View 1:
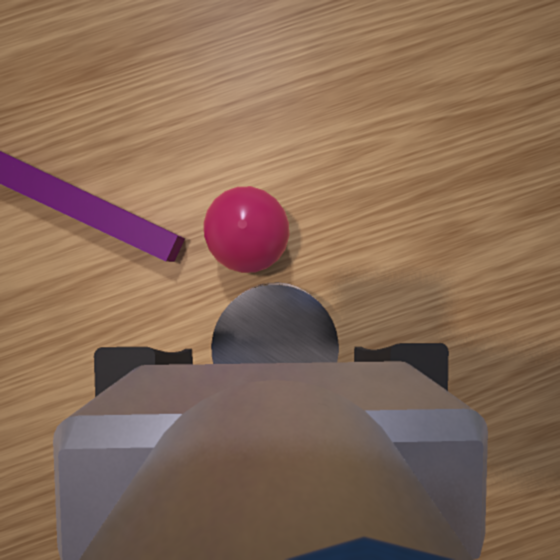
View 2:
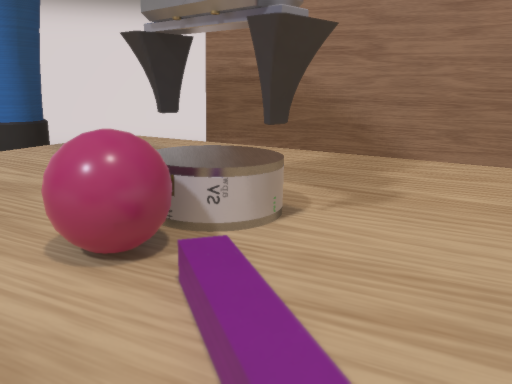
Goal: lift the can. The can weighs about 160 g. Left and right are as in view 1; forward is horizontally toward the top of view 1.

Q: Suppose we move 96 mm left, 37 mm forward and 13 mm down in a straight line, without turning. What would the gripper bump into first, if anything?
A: Nothing
